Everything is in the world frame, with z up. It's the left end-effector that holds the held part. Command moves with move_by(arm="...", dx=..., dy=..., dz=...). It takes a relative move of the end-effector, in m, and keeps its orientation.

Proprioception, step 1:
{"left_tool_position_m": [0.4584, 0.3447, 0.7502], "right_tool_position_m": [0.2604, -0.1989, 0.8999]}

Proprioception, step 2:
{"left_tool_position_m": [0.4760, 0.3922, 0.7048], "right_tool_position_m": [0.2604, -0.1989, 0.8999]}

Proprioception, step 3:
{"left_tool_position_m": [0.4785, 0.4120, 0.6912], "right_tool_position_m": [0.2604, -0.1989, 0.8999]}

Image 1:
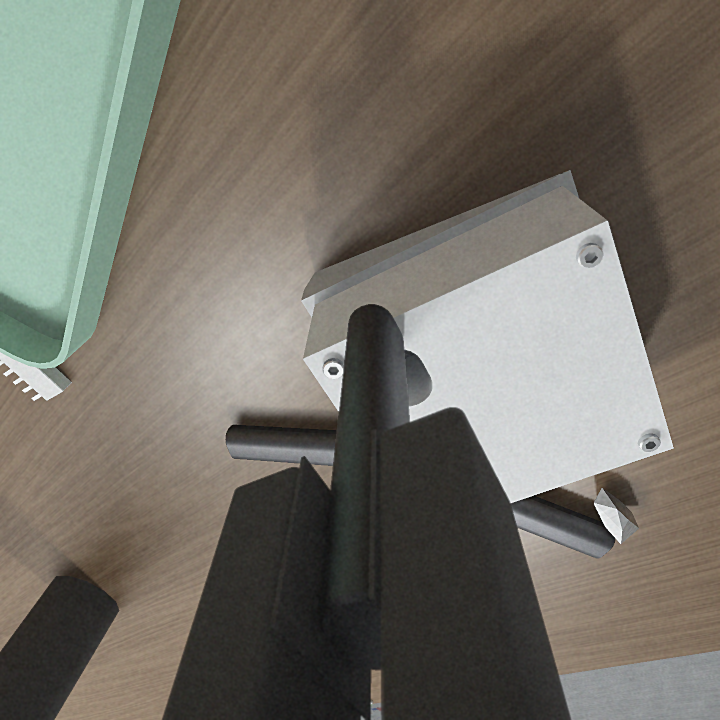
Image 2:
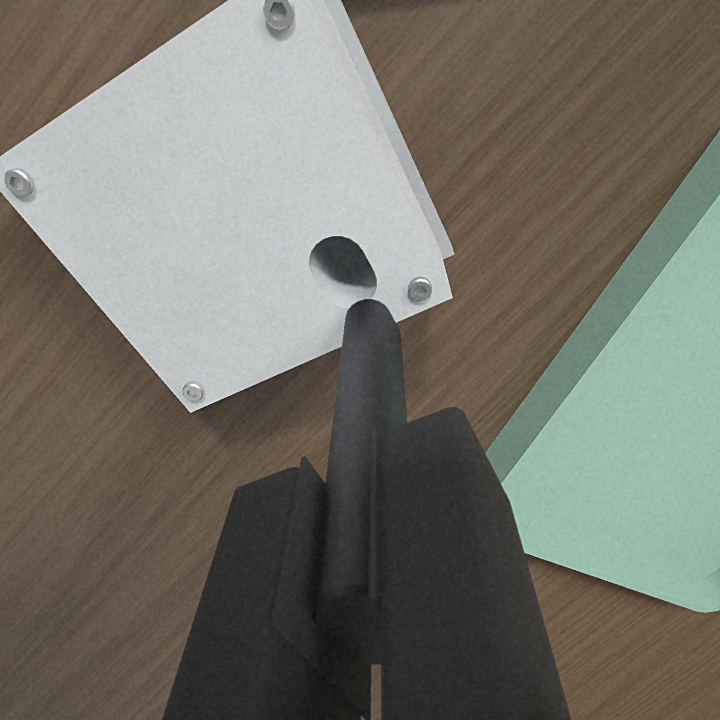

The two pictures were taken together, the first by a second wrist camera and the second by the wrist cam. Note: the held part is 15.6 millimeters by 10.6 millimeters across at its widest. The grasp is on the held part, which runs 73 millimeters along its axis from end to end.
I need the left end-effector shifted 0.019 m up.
move_by(arm="left", dx=0.0000, dy=0.0000, dz=0.0190)
